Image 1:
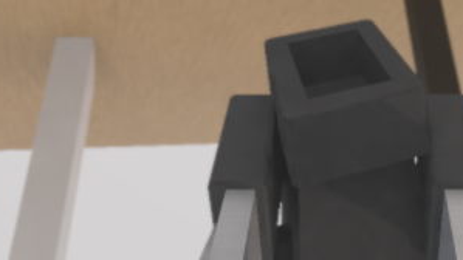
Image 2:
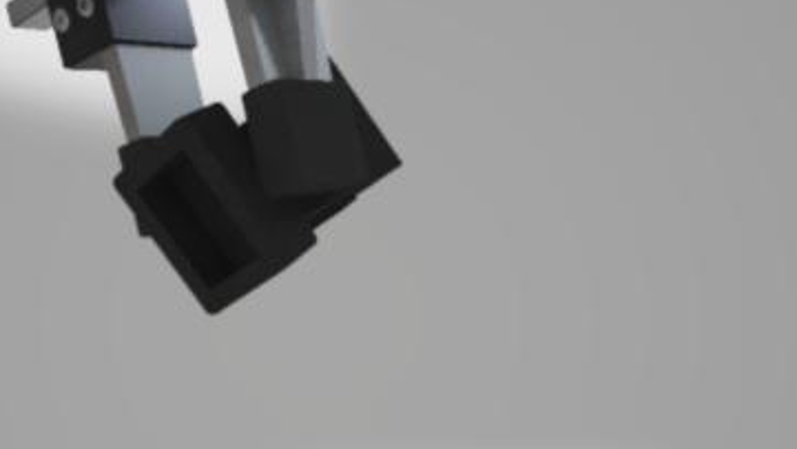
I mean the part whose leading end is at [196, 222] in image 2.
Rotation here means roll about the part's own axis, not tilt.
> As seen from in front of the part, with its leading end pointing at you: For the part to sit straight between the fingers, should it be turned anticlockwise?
No
